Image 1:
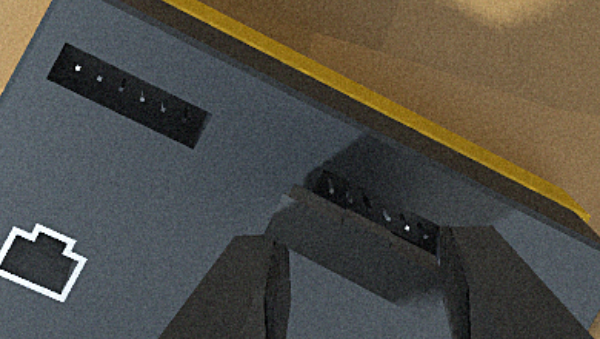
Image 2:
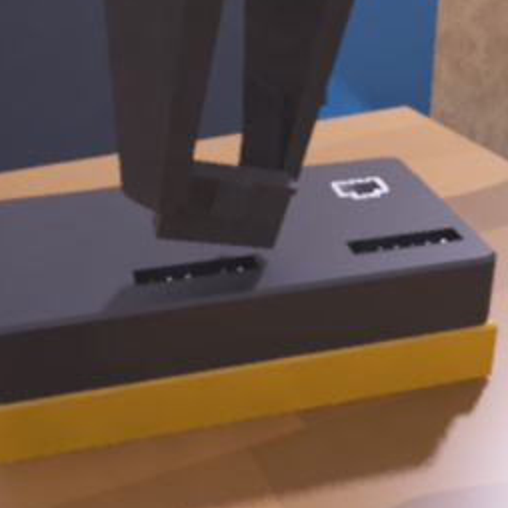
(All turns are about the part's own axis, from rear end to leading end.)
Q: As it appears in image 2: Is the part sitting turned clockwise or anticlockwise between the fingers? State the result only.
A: clockwise
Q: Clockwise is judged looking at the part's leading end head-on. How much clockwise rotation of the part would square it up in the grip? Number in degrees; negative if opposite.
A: +28.8
